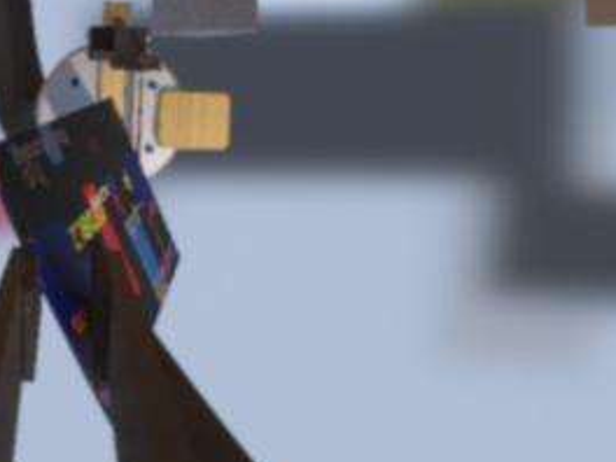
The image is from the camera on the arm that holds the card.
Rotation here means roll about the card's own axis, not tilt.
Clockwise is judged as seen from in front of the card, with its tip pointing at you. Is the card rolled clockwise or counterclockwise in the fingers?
clockwise

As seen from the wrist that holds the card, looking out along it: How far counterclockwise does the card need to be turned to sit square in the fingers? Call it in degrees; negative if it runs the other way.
-26

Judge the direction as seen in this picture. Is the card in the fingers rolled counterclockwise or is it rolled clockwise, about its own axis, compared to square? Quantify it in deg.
26° counterclockwise

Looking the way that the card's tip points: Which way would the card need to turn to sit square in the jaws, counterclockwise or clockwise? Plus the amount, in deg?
26° clockwise
